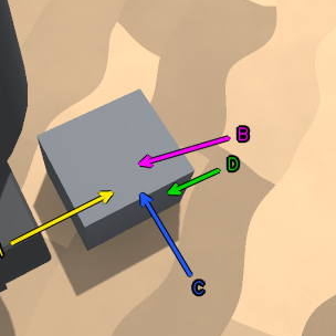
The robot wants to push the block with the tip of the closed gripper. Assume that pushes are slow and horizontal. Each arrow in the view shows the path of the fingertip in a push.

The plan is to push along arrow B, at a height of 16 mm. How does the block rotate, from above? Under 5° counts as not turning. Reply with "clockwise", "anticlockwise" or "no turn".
no turn

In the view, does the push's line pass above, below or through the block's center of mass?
Through it

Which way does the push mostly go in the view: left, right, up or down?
left

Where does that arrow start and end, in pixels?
From (227, 138) to (141, 163)
